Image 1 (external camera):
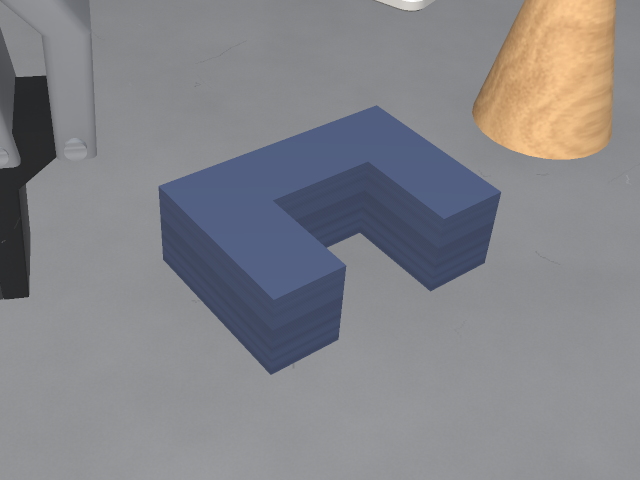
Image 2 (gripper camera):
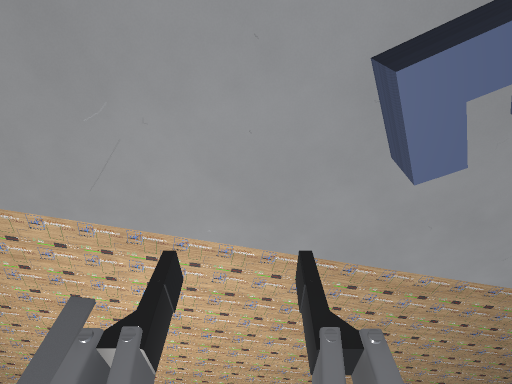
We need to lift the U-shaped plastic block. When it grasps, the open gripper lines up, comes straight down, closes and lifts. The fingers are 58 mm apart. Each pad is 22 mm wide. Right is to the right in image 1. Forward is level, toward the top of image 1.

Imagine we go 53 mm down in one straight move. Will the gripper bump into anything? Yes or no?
No
